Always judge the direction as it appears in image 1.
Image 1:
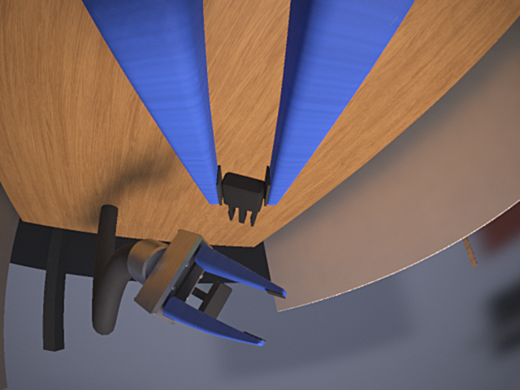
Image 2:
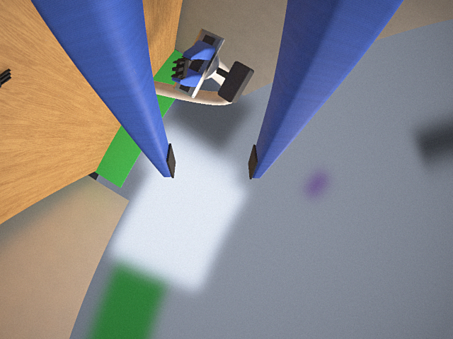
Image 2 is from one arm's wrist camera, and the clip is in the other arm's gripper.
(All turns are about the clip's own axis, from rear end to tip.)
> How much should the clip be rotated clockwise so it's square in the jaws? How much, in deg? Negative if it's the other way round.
-16
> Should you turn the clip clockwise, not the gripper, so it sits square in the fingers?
no
